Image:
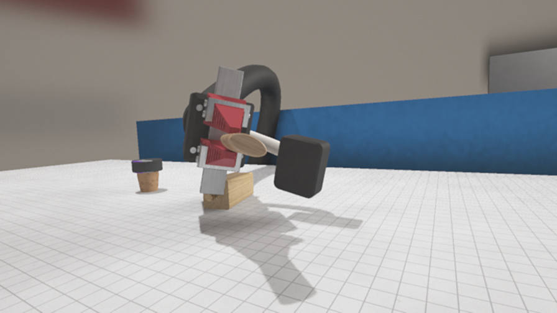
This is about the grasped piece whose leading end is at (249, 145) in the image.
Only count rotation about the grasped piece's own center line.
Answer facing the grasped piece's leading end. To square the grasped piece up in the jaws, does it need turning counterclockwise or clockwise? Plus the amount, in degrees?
Counterclockwise, 14°

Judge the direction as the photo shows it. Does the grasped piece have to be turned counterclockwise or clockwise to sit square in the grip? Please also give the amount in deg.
Counterclockwise, 14°

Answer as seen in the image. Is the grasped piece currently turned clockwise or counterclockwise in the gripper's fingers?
Clockwise

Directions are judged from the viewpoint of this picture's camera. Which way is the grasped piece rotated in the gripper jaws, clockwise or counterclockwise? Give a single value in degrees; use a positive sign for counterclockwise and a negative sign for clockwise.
-14
